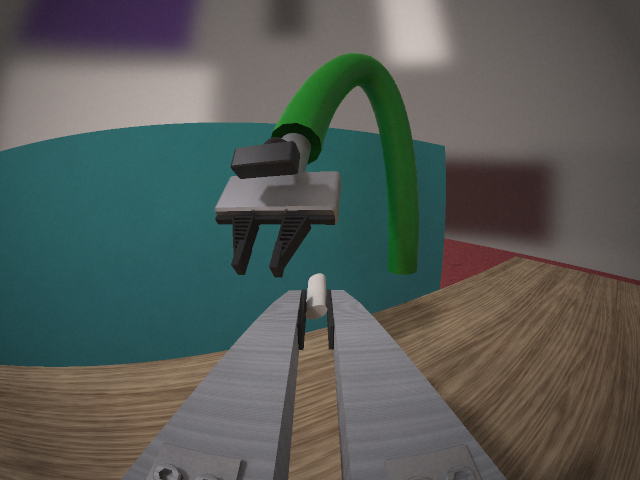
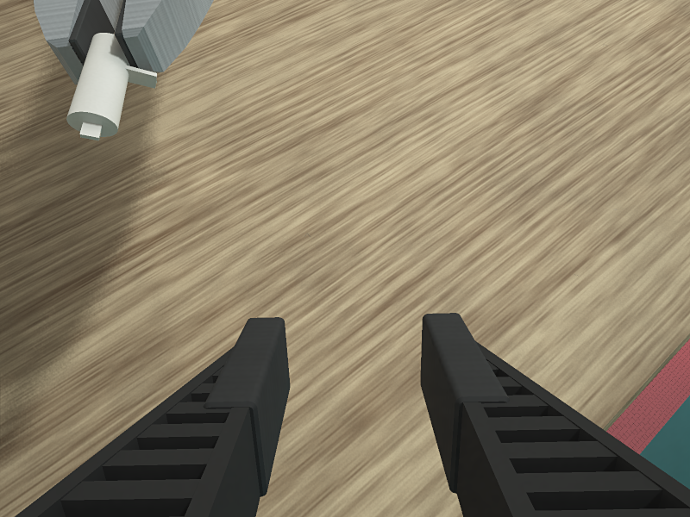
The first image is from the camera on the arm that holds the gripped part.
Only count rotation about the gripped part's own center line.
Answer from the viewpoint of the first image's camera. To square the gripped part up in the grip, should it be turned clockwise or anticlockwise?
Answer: Clockwise

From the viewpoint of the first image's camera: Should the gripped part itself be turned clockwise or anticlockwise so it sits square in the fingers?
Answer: Clockwise

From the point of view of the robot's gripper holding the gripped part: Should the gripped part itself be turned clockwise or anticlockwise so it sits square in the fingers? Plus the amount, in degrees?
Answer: Clockwise, 27°

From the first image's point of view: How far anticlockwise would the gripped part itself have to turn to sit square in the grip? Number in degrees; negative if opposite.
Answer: -27
